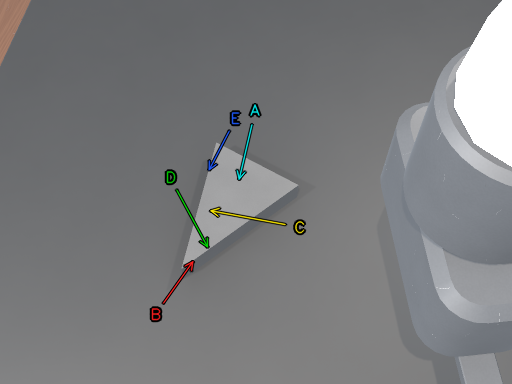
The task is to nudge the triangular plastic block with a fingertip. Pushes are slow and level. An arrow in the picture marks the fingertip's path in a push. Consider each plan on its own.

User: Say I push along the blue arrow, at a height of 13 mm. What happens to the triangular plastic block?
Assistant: It slides, and turns counterclockwise by about 25° (seen from above).

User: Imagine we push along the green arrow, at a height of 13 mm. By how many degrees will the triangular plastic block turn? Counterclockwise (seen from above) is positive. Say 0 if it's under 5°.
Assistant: 17
